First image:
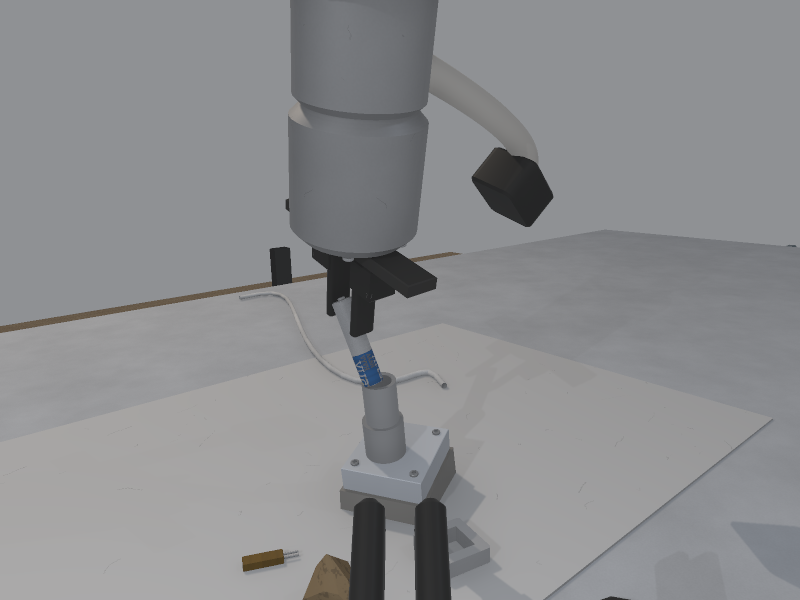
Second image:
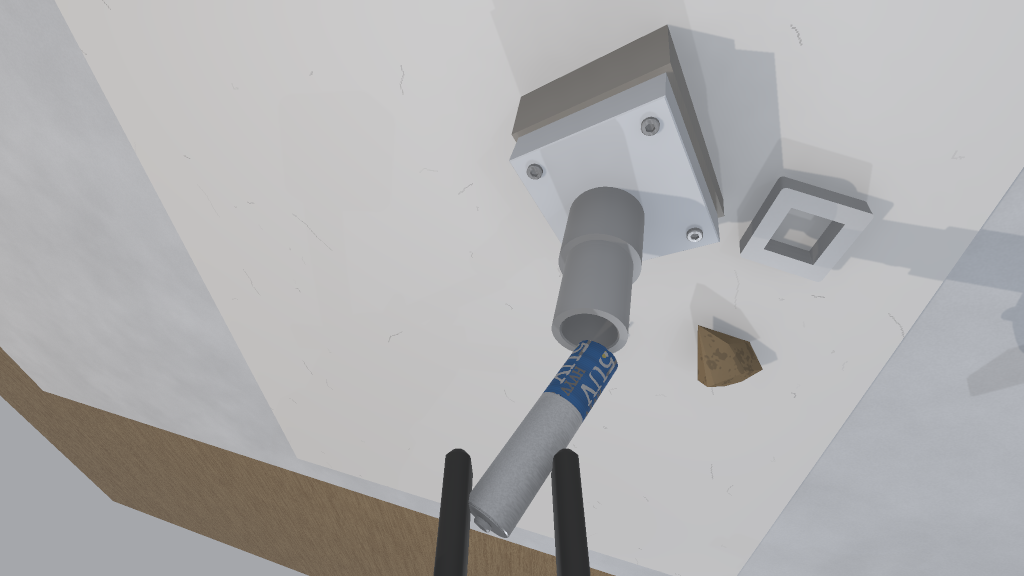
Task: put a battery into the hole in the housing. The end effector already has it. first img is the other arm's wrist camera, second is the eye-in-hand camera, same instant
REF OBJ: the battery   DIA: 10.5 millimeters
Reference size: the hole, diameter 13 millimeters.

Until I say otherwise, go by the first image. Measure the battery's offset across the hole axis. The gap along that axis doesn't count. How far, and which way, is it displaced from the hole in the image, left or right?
2.7 mm left
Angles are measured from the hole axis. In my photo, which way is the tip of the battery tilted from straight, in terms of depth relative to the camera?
Toward the camera
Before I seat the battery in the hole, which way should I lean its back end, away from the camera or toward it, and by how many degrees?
Toward the camera, by 18 degrees.
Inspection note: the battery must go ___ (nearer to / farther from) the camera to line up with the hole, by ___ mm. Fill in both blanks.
Farther from, 5.3 mm
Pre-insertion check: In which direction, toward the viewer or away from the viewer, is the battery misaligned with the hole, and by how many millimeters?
Toward the viewer, 5.3 mm
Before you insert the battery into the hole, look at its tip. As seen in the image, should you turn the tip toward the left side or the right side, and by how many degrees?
The left side, 15 degrees
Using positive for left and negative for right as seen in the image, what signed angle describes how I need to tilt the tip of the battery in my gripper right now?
15°
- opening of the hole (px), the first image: (378, 380)
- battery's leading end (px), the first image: (373, 383)
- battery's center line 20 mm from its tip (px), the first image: (359, 345)
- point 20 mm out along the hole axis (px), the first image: (374, 345)
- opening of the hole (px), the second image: (589, 333)
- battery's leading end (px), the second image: (598, 355)
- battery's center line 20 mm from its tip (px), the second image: (552, 421)
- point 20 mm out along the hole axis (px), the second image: (577, 410)
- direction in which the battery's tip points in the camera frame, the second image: [0.58, -0.64, 0.51]
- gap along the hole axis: 2.0 mm
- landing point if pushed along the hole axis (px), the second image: (599, 348)
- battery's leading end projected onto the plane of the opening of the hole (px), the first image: (373, 386)
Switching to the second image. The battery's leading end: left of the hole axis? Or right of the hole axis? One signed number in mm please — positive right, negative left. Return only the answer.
2.8
